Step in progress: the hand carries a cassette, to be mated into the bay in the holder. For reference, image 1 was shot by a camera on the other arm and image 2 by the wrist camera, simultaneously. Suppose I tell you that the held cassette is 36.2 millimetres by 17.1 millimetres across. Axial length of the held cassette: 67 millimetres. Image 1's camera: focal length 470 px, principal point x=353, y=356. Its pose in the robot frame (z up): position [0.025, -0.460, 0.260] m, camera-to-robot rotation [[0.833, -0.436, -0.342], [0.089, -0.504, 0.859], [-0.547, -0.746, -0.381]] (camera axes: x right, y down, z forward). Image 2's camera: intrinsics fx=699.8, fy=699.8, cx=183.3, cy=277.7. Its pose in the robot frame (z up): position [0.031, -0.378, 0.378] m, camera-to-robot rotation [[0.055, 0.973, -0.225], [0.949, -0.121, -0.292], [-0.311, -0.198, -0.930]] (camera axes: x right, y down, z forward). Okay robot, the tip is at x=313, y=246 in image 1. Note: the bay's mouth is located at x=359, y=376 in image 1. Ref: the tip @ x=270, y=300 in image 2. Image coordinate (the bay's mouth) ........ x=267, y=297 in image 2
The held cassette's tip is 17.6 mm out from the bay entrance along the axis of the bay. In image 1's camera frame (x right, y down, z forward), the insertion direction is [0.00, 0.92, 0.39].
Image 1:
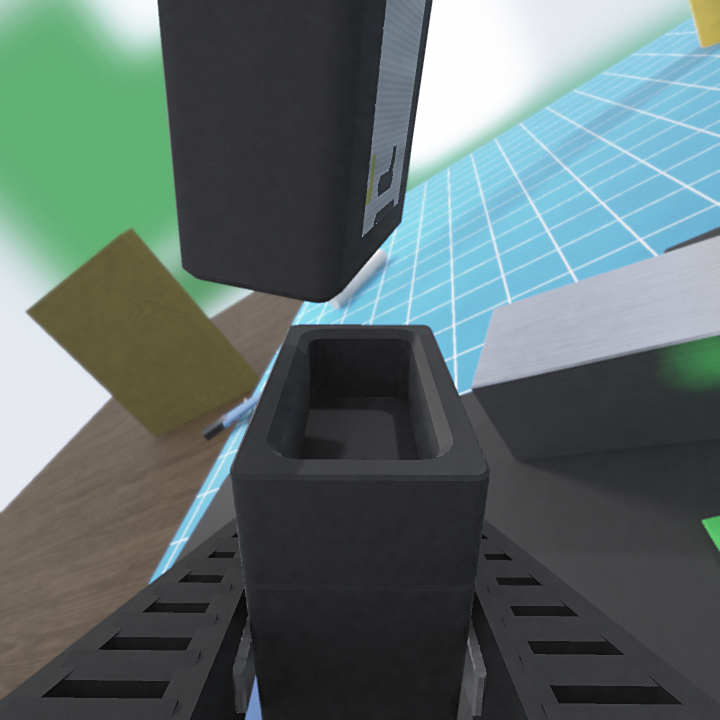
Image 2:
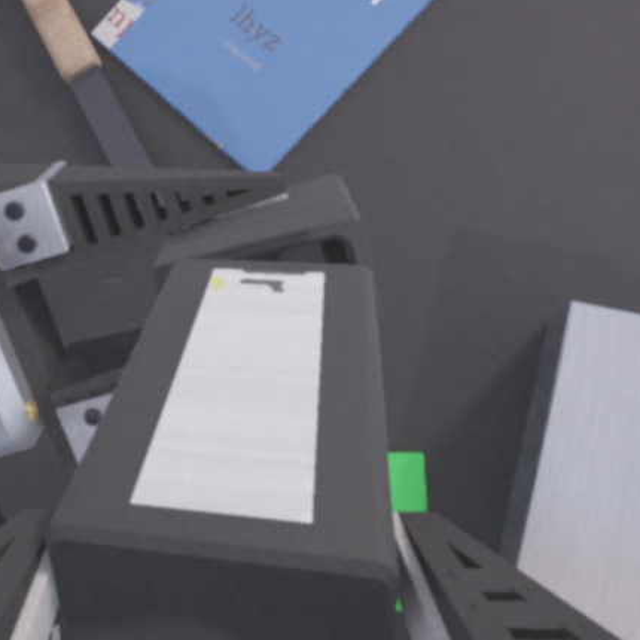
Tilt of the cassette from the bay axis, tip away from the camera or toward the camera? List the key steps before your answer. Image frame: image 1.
If it were straight, the cassette would be seen about 80° from end-on
It's seen about 73° from end-on
Its tail end leans 80 - 73 = 7° toward the camera, so its tip points away from the camera
Final answer: Away

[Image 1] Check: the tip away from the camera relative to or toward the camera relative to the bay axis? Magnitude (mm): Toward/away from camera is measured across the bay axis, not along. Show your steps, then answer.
Image 1: tip at x=313, y=246, bay at x=359, y=376
Image 2: tip at x=270, y=300, bay at x=267, y=297
Let g be the gap along the axis, d the offset away from image 1's camera, and s the offset to the right in image 1
s ≈ -5.9 mm
In image 1 it looks 16.8 mm out along the axis: 0.9 g + 0.43 d + 0.02 s = 16.8
In image 2 it looks 0.6 mm across the axis (right is positive): 0.96 d + 0.3 s = 0.6
Solving: g = 17.6 mm, d = 2.5 mm
Final answer: 2.5 mm away

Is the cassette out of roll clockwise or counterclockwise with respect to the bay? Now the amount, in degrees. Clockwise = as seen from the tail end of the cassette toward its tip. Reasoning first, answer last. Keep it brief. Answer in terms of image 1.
Across its tip, its midline runs from x=260, y=236 to x=369, y=256
Matched to the bay, that would run from x=256, y=240 to x=371, y=251
So it's rolled about 15° clockwise
Final answer: 15° clockwise

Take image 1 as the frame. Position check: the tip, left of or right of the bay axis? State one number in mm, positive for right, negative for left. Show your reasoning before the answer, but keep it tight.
Tip at x=313, y=246, bay at x=359, y=376
Gap along the axis ≈ 17.6 mm
Pushed straight in, it lands at x=318, y=369
Its miss has a component of 41.2 px left
Scale that way ≈ 7.03 px/mm
Offset = 41.2 / 7.03 = 5.9 mm
Final answer: -5.9

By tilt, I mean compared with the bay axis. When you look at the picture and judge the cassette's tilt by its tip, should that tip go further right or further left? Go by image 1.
The tip should go further right.

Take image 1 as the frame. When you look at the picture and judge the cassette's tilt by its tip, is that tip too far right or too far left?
The tip is too far left.

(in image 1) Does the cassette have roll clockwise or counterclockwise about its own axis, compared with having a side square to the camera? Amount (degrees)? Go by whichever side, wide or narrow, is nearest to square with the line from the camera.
19° clockwise

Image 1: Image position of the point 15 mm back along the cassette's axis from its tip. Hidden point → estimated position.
x=320, y=117

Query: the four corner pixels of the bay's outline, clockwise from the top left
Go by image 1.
x=309, y=331, x=410, y=331, x=444, y=452, x=274, y=451

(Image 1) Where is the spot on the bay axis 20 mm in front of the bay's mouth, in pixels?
x=359, y=229

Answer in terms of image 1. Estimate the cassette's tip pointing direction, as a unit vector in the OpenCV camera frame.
[-0.09, 0.86, 0.50]

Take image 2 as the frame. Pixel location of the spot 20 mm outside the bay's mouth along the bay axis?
x=267, y=336

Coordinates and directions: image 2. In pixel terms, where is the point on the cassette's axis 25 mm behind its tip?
x=256, y=377

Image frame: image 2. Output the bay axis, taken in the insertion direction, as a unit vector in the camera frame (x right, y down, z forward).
[0.11, -0.34, 0.94]

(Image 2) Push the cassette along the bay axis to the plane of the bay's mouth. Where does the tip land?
x=270, y=269

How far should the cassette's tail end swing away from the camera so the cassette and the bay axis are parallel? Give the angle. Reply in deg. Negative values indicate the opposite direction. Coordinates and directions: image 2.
-7

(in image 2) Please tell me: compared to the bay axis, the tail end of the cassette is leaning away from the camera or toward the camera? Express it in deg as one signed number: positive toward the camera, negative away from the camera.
-7
